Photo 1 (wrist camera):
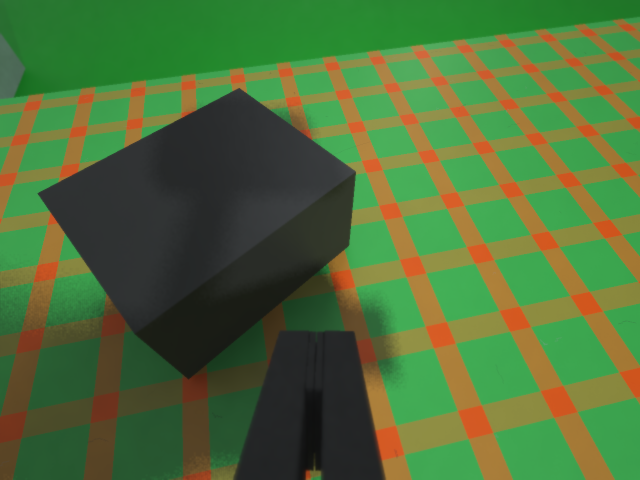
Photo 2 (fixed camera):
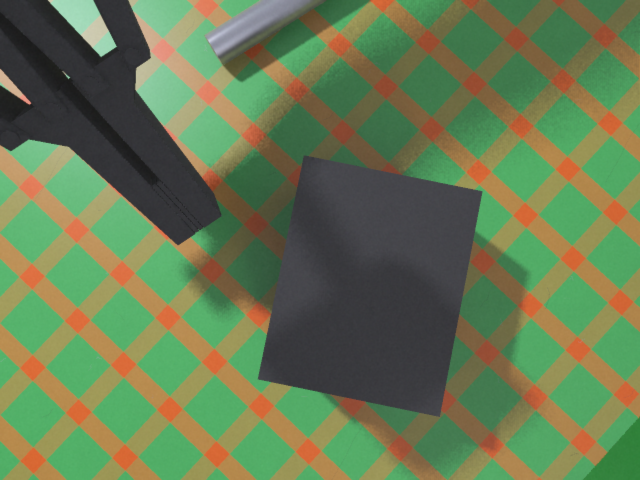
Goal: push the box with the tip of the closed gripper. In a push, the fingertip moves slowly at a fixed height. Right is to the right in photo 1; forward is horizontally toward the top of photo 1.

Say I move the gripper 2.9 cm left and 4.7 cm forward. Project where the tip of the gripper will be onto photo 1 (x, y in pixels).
[238, 235]

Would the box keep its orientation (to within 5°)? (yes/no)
yes

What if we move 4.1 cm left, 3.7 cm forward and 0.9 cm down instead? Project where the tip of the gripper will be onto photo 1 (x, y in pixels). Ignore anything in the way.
[208, 272]

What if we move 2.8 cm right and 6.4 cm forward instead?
[388, 197]

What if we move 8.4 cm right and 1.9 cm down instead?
[568, 380]

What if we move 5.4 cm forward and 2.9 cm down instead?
[318, 260]

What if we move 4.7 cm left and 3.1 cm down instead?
[190, 390]

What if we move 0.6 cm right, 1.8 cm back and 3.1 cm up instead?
[345, 414]

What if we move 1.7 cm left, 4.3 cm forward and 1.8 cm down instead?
[276, 267]
